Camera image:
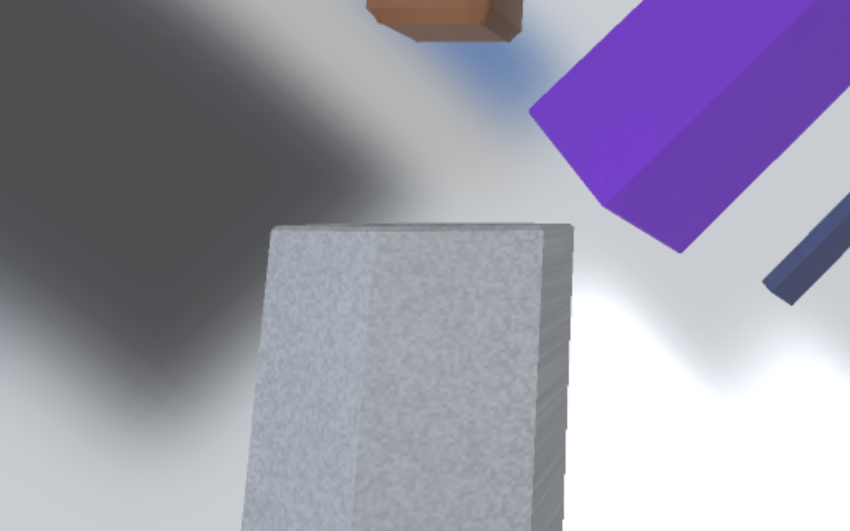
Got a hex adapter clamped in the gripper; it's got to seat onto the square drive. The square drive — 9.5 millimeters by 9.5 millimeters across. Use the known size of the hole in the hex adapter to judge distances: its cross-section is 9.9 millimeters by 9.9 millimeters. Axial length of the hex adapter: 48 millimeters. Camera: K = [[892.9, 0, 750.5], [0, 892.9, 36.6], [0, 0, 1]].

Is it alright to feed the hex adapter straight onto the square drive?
Yes. It's lined up and straight, so push it straight on.
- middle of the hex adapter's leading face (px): (435, 224)
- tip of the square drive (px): (447, 33)
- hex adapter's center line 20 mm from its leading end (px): (416, 511)
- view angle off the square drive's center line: 79.4°
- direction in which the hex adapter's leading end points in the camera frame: [0.00, -0.98, 0.19]
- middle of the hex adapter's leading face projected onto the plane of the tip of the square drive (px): (447, 33)
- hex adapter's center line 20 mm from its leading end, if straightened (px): (416, 511)
